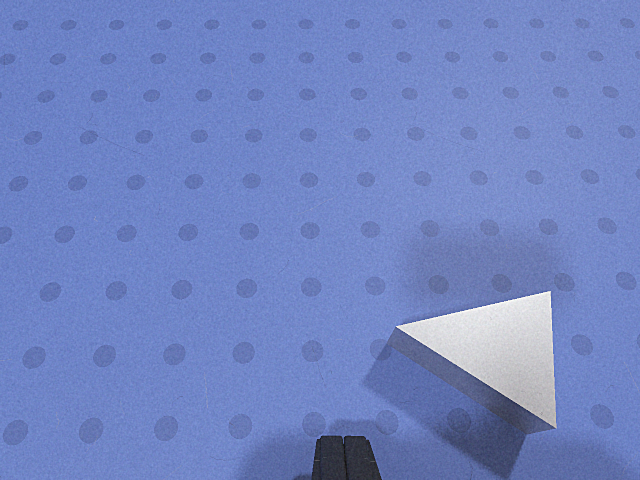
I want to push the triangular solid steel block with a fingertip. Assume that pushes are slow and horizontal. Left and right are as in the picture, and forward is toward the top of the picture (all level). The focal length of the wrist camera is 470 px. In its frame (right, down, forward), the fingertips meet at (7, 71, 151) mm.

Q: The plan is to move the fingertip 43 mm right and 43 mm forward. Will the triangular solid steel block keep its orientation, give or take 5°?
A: No.

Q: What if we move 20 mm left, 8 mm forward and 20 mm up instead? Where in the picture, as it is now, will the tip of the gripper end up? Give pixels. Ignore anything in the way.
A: (276, 429)
